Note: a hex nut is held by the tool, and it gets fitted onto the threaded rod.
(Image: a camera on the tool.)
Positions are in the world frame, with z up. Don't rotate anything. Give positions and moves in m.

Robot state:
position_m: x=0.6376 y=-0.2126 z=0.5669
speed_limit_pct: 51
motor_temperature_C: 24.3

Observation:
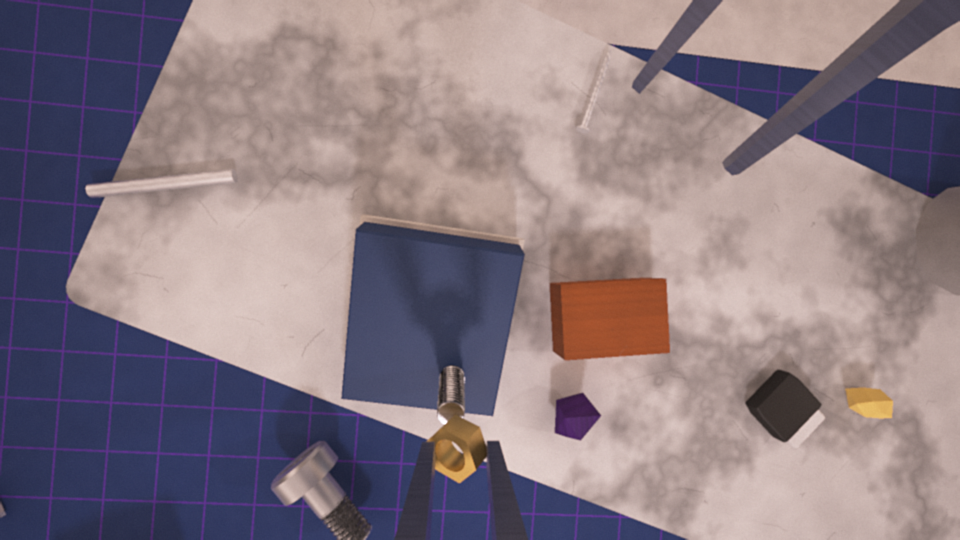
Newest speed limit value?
51%
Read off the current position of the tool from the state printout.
x=0.6376 y=-0.2126 z=0.5669
